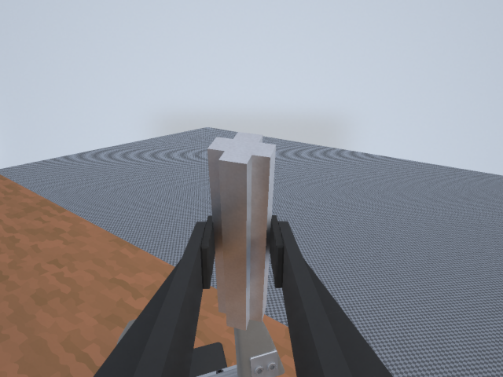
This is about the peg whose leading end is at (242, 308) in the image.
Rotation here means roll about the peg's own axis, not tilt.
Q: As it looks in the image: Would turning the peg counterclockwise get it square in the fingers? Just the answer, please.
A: yes
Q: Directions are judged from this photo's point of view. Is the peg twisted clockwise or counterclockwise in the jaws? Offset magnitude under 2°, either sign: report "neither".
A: clockwise
